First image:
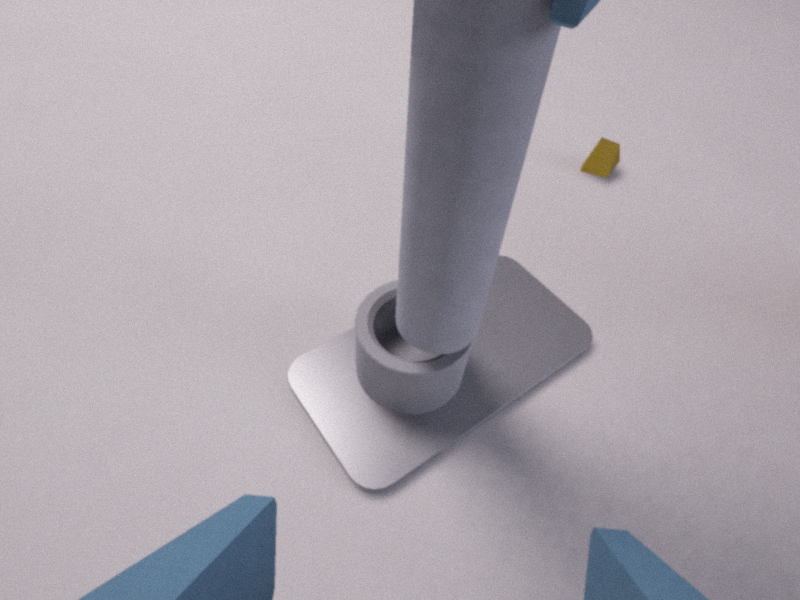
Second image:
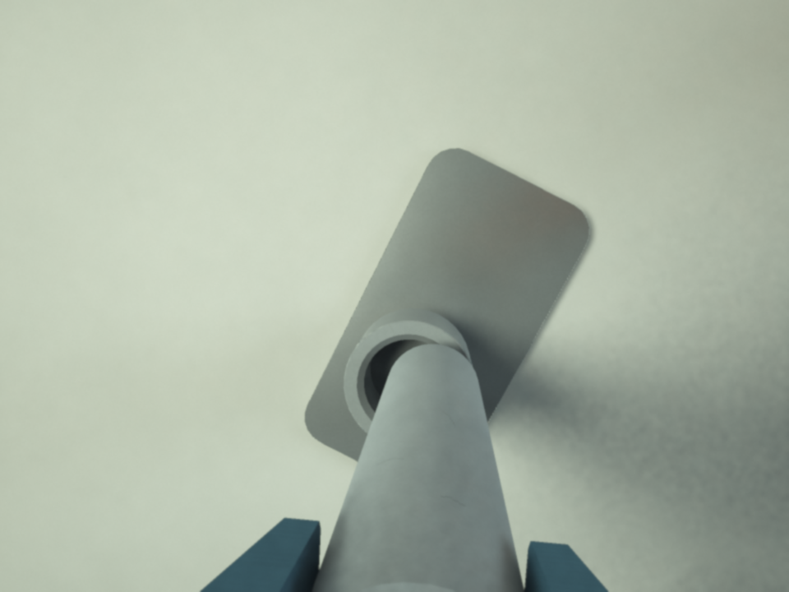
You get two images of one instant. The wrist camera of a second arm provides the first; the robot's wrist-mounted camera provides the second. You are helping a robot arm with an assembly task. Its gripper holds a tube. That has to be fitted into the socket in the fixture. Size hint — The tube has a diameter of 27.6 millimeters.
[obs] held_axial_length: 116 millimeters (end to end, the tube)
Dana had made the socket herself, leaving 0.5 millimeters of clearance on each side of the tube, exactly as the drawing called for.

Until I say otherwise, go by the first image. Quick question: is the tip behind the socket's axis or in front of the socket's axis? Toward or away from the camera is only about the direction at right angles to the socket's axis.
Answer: In front
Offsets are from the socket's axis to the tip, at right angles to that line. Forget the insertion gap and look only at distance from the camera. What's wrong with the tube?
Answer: Too close to the camera.
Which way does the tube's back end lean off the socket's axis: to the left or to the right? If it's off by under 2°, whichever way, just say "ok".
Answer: ok
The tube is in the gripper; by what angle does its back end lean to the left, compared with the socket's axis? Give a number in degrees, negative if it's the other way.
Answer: 0.7
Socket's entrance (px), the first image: (415, 322)
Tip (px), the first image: (437, 319)
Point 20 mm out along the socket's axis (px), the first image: (420, 283)
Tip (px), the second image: (432, 389)
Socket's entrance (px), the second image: (409, 386)
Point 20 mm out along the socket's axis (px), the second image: (405, 405)
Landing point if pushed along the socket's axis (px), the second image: (432, 384)
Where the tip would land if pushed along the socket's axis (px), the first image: (435, 329)
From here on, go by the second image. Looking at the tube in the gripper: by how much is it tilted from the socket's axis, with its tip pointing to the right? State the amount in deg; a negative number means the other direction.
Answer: 0.6
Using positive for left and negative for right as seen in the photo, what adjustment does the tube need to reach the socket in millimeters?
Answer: +7.2 mm
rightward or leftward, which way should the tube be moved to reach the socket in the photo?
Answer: leftward
